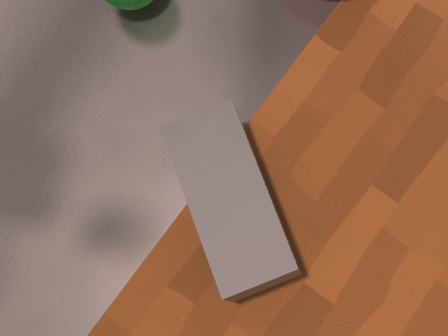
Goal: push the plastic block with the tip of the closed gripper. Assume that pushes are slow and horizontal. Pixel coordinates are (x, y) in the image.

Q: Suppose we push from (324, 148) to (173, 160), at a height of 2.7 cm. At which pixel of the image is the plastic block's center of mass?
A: (232, 203)

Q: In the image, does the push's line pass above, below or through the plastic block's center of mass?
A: Above it

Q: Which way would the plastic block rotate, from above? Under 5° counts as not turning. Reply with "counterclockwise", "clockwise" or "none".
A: counterclockwise
